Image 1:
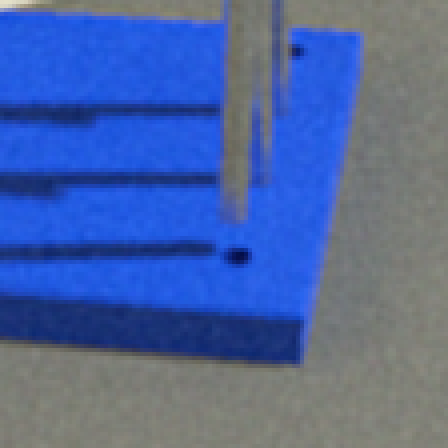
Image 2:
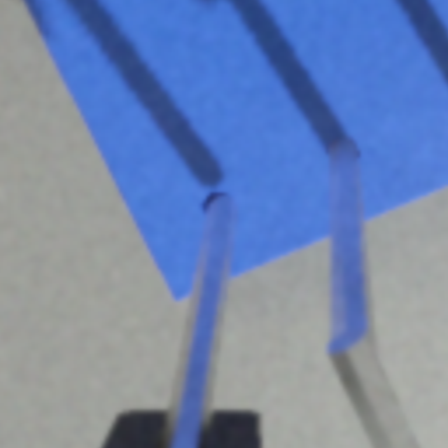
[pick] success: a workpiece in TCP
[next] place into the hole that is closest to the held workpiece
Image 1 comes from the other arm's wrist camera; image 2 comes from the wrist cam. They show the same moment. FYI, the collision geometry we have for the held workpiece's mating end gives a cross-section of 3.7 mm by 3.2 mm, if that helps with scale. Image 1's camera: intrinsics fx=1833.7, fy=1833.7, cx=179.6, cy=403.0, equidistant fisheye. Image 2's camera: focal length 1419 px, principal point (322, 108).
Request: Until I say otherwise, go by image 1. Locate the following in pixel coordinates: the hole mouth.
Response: (236, 256)
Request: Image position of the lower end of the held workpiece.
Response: (231, 219)
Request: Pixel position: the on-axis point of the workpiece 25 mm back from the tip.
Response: (239, 34)
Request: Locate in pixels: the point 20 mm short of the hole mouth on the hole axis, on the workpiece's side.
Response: (235, 111)
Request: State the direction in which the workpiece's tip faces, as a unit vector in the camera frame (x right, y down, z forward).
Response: [-0.02, 0.75, 0.66]
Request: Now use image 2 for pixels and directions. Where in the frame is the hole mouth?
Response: (218, 207)
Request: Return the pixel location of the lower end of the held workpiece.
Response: (223, 208)
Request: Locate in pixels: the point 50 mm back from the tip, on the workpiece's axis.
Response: (189, 411)
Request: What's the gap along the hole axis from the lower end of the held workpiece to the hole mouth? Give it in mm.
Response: 4 mm
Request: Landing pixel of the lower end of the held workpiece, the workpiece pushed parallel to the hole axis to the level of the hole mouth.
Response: (226, 197)
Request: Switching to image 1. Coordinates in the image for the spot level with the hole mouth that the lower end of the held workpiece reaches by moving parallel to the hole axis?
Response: (232, 248)
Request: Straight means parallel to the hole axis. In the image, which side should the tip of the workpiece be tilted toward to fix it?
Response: Right
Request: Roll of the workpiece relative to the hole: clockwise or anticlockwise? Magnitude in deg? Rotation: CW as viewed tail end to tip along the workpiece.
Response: Unclear from this view: probably between 21.0° clockwise and 7.0° anticlockwise. I'd look again from closer, or from another side.
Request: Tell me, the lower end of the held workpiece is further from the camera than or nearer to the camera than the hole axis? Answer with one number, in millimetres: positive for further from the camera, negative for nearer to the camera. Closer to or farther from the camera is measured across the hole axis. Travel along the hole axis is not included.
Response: +1
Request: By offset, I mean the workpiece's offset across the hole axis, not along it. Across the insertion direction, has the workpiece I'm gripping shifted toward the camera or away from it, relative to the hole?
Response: It has shifted away from the camera.
